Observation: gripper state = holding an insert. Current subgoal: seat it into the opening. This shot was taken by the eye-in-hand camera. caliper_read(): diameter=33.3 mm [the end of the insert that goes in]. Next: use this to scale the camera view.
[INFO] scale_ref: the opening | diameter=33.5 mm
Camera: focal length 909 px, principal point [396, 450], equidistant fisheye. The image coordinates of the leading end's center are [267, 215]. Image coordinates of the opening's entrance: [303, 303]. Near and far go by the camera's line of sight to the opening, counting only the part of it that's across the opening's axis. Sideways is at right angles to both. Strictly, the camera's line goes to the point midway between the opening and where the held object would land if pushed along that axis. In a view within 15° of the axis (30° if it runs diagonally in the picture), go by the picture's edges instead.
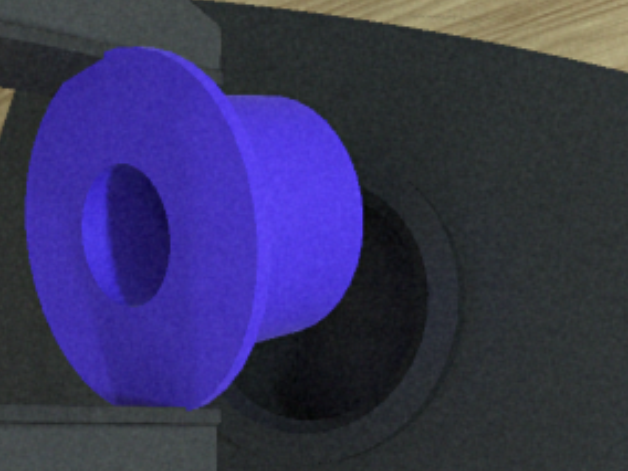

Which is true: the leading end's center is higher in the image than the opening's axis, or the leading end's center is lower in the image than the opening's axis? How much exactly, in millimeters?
10.0 mm higher

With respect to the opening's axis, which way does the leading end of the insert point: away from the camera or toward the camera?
Toward

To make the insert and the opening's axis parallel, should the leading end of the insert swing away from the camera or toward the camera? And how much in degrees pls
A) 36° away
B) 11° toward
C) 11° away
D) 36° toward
C

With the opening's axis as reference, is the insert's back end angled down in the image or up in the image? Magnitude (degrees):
20° down

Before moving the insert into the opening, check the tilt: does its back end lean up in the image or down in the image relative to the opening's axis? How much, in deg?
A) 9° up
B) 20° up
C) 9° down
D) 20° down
D

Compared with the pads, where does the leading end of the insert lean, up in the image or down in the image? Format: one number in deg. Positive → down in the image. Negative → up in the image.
-16

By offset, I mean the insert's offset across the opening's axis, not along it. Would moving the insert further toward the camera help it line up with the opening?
Yes

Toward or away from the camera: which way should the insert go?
Toward the camera
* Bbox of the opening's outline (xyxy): [203, 190, 414, 420]
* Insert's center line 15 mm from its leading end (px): [185, 226]
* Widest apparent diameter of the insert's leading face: 238 px
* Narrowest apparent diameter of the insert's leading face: 173 px
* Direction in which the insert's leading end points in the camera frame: [0.58, -0.28, 0.76]
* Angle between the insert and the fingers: 19°
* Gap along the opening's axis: 7.6 mm
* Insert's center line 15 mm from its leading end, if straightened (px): [212, 191]
